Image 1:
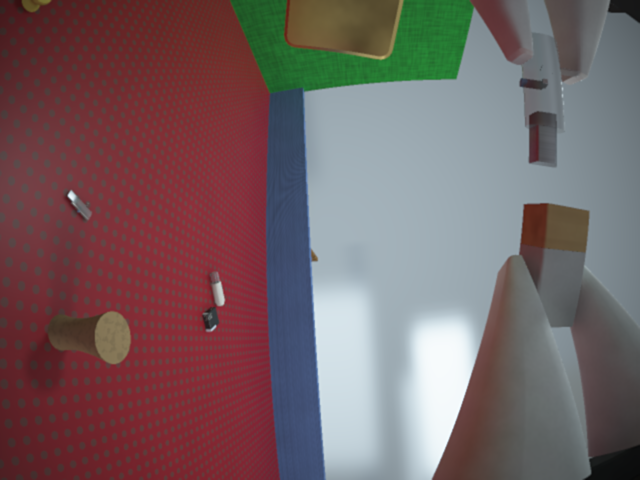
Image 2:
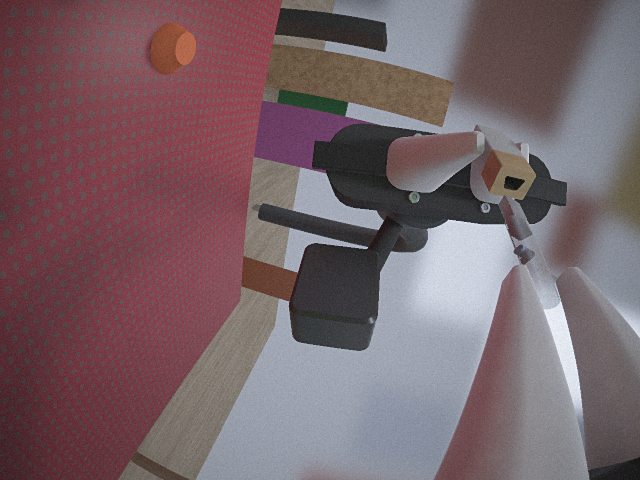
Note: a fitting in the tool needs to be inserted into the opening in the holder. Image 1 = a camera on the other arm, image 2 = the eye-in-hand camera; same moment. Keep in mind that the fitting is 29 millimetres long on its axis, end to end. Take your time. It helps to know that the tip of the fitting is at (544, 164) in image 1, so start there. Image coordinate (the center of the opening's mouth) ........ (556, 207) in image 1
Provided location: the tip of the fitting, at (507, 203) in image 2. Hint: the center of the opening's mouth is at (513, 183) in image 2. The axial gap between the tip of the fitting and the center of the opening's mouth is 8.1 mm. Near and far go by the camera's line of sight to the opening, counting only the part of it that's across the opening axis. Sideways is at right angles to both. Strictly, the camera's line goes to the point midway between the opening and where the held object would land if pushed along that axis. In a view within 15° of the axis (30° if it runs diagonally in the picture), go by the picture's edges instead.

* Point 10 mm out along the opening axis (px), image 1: (558, 159)
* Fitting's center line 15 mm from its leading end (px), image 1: (543, 95)
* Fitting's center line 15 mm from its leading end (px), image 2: (527, 248)
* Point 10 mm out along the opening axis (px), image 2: (525, 207)
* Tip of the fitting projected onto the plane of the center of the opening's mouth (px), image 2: (498, 184)
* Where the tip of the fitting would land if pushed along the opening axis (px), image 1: (543, 204)
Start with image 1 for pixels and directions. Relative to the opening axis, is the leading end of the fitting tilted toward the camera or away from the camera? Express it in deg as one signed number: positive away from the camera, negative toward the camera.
0
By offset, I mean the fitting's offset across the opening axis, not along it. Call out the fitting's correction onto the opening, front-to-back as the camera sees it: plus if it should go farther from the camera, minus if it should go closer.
+3.6 mm
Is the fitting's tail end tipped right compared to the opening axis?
Yes
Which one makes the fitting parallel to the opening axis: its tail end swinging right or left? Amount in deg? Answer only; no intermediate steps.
2° left
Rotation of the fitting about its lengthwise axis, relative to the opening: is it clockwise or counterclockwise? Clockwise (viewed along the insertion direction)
Clockwise
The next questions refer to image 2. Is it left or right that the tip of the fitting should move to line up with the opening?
Right
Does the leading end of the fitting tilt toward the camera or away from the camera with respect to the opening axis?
Toward
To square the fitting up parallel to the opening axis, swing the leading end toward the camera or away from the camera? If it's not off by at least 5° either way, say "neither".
neither
